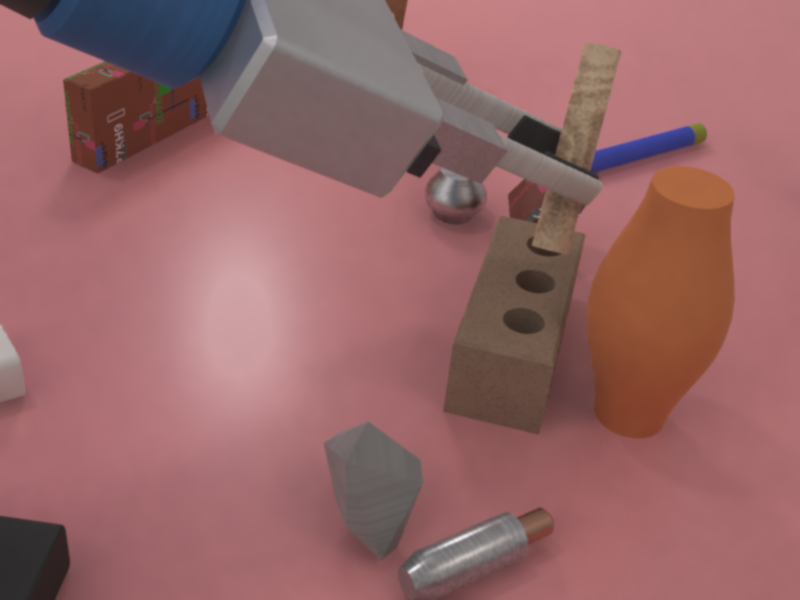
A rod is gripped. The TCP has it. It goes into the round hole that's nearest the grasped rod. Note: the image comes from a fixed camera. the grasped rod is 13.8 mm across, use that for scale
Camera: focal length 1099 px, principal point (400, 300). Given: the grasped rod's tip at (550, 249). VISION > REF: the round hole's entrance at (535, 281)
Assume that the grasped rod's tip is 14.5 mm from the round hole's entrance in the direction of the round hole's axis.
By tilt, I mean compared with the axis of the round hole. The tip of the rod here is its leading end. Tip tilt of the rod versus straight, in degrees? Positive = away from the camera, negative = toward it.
-30.2°

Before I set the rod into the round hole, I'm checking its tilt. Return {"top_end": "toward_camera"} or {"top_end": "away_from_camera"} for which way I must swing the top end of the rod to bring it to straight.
{"top_end": "toward_camera"}

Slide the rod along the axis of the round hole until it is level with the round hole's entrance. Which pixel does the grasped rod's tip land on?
(543, 281)

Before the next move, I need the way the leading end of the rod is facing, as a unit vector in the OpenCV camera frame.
[-0.24, 0.96, 0.12]

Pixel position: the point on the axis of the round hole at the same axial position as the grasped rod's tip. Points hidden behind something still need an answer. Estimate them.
(541, 250)

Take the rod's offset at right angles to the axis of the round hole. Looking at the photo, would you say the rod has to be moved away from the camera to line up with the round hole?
No

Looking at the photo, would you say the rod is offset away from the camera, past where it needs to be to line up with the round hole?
Yes

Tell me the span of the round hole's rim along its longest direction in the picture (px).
40

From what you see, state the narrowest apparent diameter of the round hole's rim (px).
23

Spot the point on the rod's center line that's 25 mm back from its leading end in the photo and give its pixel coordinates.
(567, 184)

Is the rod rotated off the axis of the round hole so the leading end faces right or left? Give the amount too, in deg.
3.5 degrees left

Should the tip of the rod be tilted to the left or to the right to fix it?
The tip should be tilted to the right.
